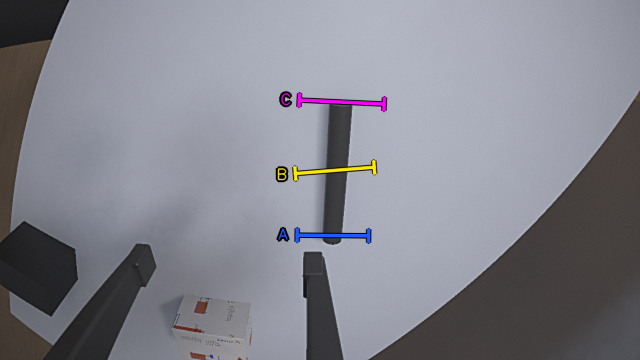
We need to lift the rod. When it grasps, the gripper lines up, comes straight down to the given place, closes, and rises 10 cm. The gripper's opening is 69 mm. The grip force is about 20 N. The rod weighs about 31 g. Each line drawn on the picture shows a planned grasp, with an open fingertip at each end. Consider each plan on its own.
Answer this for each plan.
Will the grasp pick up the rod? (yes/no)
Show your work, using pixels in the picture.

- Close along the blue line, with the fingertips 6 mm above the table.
Open fingertips: (297, 235) and (368, 235)
Way in: clear.
The fingers overlap it by 12 mm from their tips.
Width at the pads: 18 mm
Once gripped, the pads press on it head-on.
Weight: about 31 g
Center of mass: (336, 177), 62 mm horizontally from the middle of where it's gripped
The pads can hold that.
Answer: yes

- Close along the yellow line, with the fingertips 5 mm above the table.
Open fingertips: (295, 173) and (374, 167)
Way in: clear.
The fingers overlap it by 14 mm from their tips.
Width at the pads: 19 mm
Once gripped, the pads press on it about 5° from head-on.
Weight: about 31 g
Center of mass: (336, 177), 5 mm horizontally from the middle of where it's gripped
The pads can hold that.
Answer: yes
